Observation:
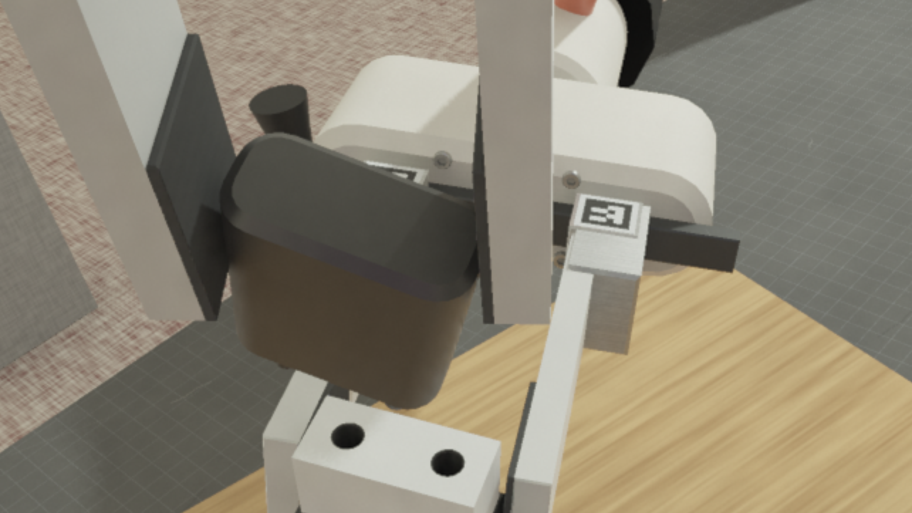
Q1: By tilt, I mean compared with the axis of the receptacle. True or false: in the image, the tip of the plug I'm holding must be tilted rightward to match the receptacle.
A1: True
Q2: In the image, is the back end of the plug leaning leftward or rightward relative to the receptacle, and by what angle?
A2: Rightward, 4.7°
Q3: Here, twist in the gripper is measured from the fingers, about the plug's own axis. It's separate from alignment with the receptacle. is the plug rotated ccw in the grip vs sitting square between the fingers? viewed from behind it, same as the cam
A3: no
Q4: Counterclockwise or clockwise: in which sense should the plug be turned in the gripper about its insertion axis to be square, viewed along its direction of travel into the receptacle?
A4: Counterclockwise
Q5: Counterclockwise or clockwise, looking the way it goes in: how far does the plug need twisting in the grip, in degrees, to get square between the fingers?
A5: counterclockwise, 17.2 degrees
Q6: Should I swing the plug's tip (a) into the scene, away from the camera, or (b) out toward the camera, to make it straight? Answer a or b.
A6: b
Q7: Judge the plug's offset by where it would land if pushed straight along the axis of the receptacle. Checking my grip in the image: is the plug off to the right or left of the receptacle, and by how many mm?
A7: Left, 8.2 mm
